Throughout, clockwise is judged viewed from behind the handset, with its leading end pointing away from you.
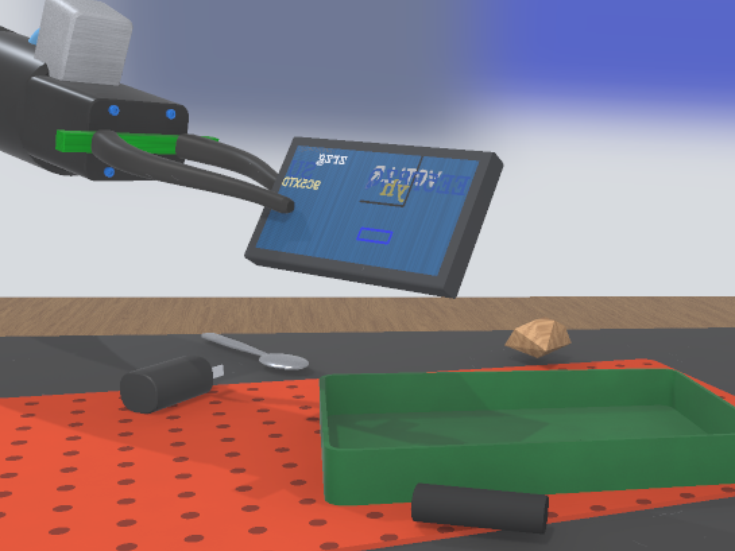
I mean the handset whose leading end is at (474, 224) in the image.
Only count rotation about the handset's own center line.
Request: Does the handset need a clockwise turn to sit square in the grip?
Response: yes
